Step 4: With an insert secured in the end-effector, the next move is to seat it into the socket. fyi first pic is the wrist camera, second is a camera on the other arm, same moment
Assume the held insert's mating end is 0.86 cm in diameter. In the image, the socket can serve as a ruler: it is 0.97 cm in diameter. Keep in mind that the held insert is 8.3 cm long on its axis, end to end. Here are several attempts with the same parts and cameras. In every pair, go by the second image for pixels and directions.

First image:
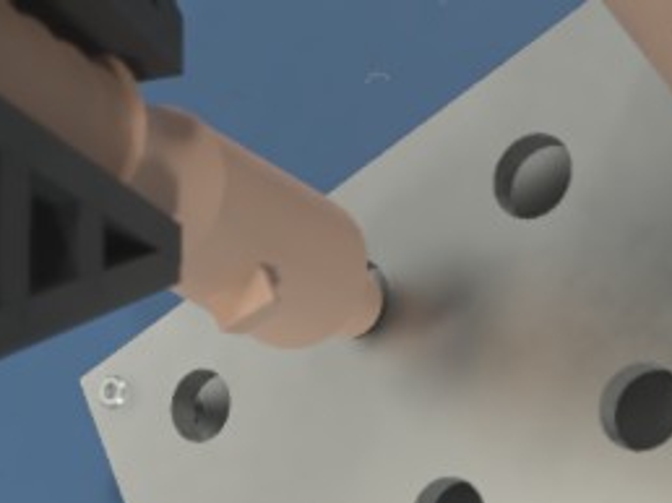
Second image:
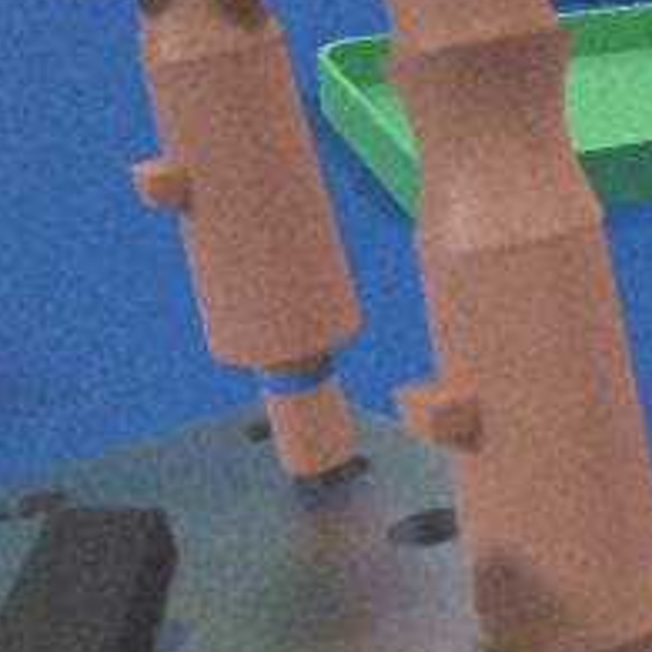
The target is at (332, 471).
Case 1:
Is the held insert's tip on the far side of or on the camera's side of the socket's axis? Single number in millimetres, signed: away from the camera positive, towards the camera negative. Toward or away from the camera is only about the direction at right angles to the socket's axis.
-0.7

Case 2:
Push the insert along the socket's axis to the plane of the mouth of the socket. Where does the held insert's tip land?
(323, 475)

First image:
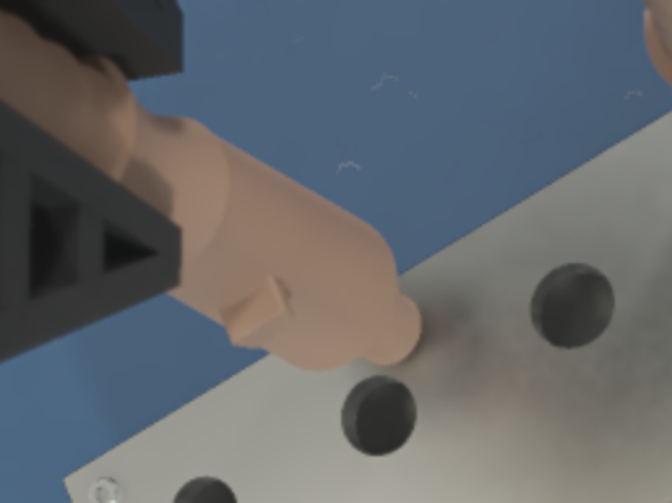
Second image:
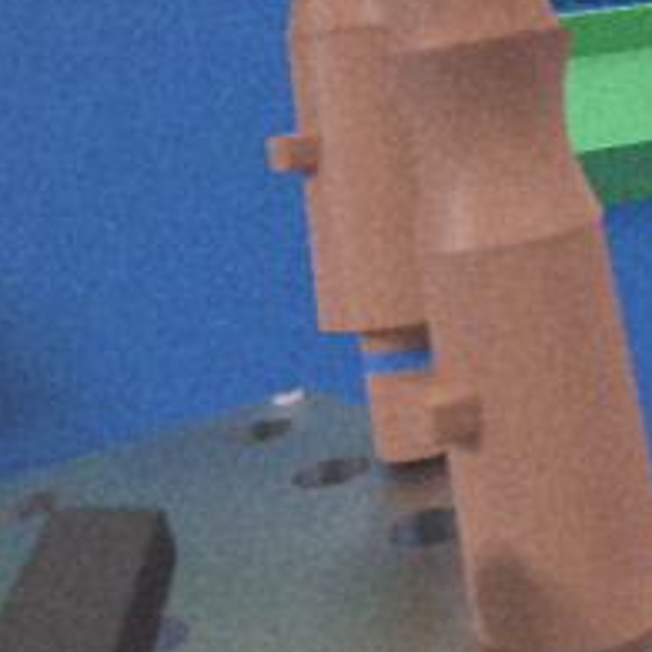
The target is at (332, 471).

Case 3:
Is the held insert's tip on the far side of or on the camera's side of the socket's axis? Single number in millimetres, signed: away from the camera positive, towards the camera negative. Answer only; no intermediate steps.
-2.5

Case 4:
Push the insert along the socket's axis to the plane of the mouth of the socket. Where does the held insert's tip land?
(415, 459)

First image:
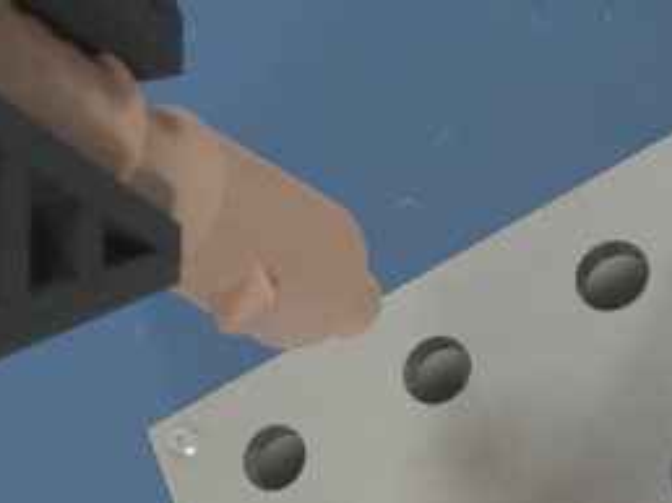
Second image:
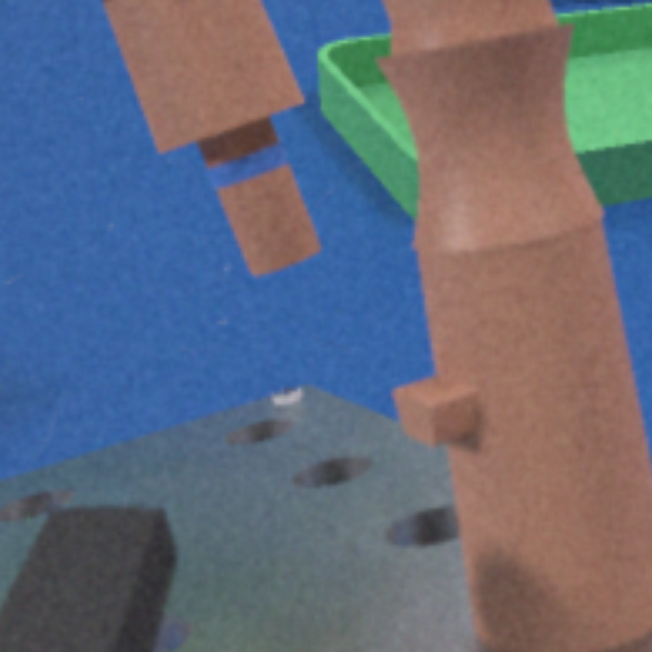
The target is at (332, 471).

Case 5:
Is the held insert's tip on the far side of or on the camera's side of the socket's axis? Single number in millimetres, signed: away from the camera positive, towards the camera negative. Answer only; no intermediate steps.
3.0

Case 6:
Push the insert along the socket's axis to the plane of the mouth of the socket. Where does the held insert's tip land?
(334, 463)

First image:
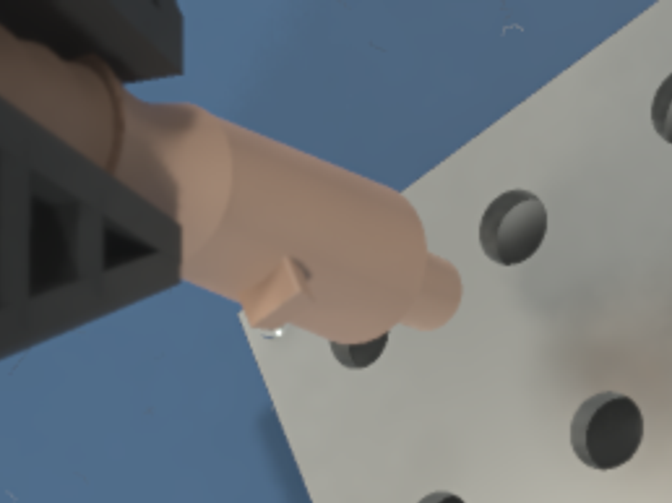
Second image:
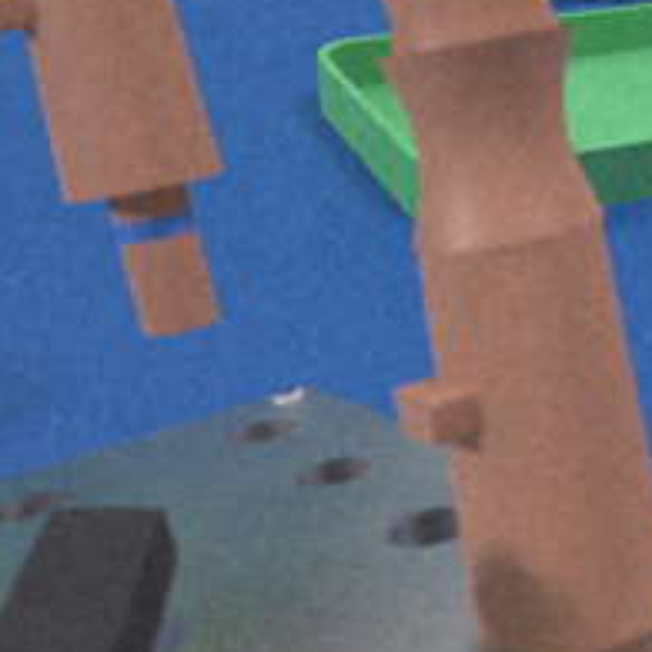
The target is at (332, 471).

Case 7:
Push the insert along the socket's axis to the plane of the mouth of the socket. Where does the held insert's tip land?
(225, 492)

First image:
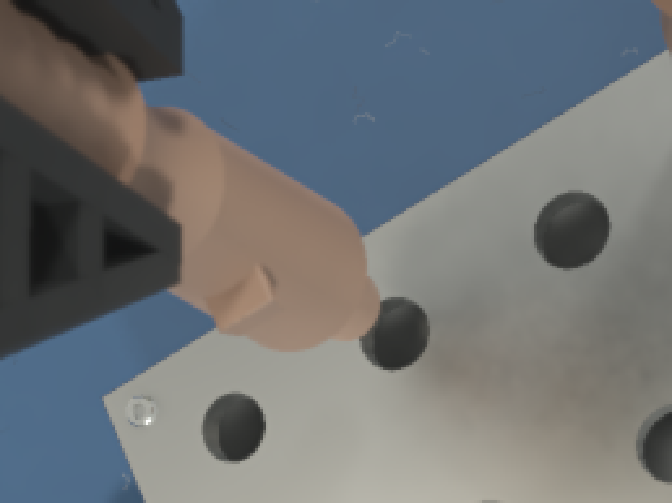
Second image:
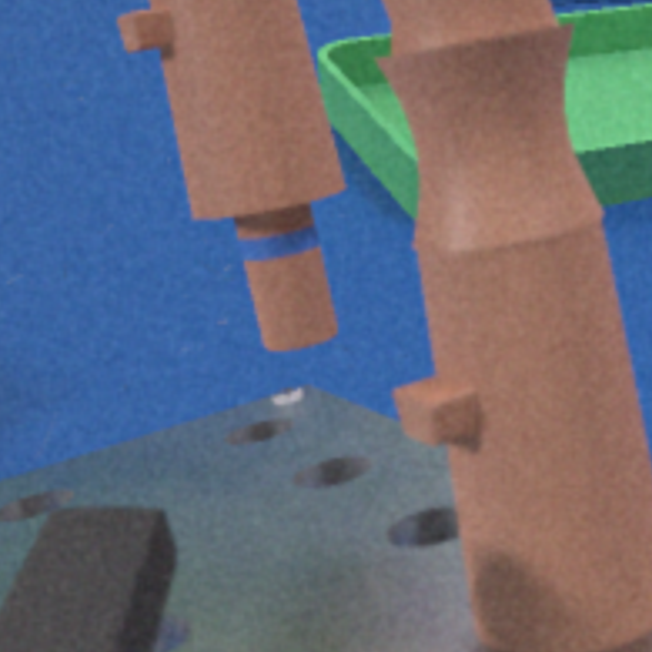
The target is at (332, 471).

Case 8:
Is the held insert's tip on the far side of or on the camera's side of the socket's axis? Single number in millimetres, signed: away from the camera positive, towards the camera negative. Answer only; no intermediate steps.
0.0

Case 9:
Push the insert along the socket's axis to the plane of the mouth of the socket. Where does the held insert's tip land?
(333, 471)
